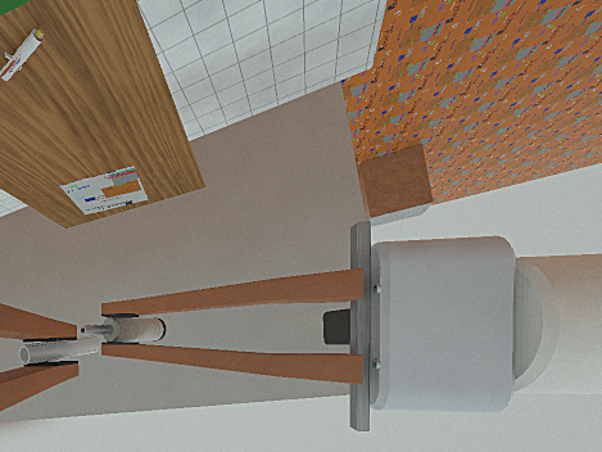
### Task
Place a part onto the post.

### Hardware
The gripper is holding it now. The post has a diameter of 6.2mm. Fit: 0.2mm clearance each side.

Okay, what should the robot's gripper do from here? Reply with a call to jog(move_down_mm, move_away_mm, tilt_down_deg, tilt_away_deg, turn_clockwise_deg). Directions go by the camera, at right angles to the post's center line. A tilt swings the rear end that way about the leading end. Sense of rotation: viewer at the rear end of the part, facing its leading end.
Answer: jog(-7.1, 9.4, -5, -2, 0)

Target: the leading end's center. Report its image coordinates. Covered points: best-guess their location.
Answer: x=94, y=343

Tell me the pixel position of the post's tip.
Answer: x=82, y=330

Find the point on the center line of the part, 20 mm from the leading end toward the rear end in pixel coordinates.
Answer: x=63, y=348

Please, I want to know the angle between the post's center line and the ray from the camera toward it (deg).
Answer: 47.9

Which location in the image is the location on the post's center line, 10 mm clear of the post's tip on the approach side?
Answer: x=68, y=330

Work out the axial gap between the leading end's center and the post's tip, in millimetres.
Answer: 1

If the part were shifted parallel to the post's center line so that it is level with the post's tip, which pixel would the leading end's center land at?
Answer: x=95, y=343

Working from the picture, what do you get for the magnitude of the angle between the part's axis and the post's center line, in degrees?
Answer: 5.1
